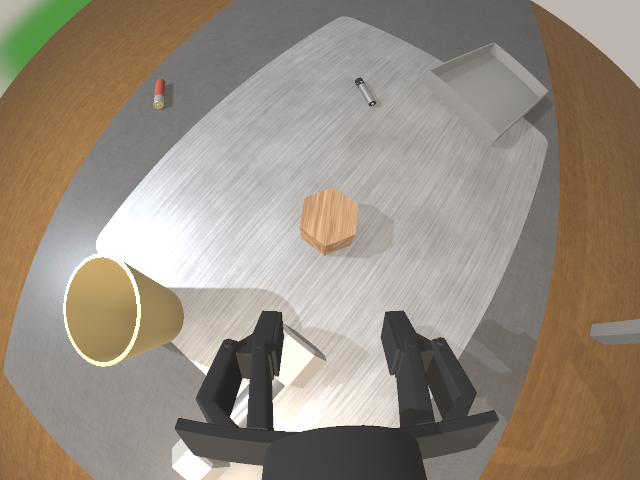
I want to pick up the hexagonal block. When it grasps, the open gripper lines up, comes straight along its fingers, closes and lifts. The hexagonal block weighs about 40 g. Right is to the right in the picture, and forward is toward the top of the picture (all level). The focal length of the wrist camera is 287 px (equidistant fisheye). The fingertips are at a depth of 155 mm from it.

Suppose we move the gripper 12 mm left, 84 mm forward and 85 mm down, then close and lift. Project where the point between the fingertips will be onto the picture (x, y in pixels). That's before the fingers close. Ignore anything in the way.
(313, 228)

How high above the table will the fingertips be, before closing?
15 mm

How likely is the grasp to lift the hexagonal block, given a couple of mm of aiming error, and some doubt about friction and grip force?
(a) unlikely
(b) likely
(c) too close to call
a

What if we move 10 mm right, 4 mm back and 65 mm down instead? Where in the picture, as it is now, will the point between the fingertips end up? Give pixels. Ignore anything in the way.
(341, 328)

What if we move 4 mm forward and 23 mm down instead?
(331, 318)

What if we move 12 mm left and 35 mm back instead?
(312, 386)

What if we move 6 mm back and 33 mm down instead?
(330, 333)

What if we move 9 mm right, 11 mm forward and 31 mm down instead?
(344, 307)

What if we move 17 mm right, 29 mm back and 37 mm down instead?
(355, 365)

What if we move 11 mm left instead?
(314, 325)

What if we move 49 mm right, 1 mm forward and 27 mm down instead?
(404, 320)
